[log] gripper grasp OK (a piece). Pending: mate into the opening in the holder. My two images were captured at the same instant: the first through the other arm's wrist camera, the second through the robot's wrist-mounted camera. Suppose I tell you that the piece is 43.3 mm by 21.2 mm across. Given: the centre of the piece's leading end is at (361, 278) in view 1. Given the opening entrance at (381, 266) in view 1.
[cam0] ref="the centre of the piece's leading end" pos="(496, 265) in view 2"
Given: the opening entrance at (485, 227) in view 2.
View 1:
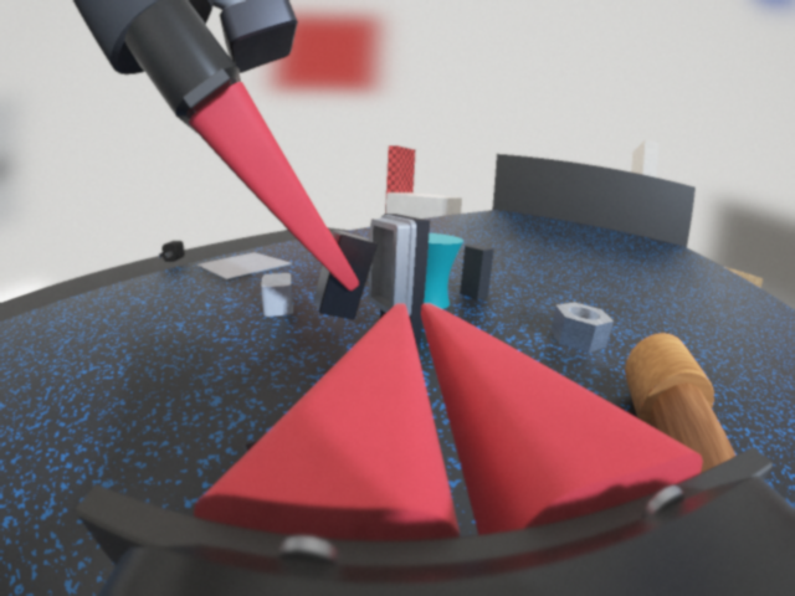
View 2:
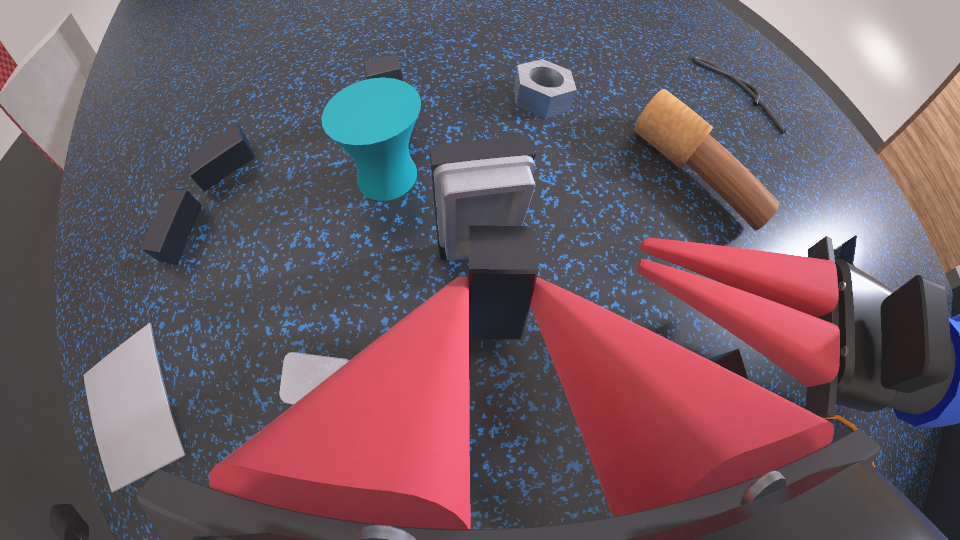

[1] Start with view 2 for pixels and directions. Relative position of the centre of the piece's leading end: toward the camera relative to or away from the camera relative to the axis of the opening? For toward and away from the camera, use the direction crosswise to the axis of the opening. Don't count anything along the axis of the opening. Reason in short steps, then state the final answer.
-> View 2: leading end at (496, 265), opening at (485, 227)
View 1: leading end at (361, 278), opening at (381, 266)
Let g be the gap along the axis, d the offset away from view 2's camera, and s the offset to the right in view 2
s ≈ 1.1 mm
In view 2 it looks 14.9 mm out along the axis: 0.88 g + 0.47 d = 14.9
In view 1 it looks 5.2 mm across the axis (down is positive): 0.99 d + 0.1 s = 5.2
Solving: g = 14.2 mm, d = 5.1 mm
So: away

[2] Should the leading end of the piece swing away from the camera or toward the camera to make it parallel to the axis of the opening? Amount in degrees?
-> toward, 19°

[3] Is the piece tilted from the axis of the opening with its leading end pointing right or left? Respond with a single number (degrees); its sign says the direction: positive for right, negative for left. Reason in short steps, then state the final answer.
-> Leading end at (496, 265)
20 mm back along its center line: (499, 308)
If it were straight, that would be at (508, 314)
The difference has a component of 7.2 px left
At about 2.8 px/mm, that's 7.2 / 2.8 = 2.6 mm
Its rear end leans asin(2.6 / 20) = 7° that way, so its leading end points right
So: +7
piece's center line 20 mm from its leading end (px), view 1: (327, 270)
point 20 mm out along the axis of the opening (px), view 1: (350, 270)
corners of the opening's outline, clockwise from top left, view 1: (373, 224), (393, 230), (390, 309), (370, 297)
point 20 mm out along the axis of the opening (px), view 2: (496, 275)
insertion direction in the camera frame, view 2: [-0.19, -0.91, 0.37]
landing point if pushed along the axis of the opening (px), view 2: (489, 233)
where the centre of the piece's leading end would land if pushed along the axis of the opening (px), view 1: (382, 275)
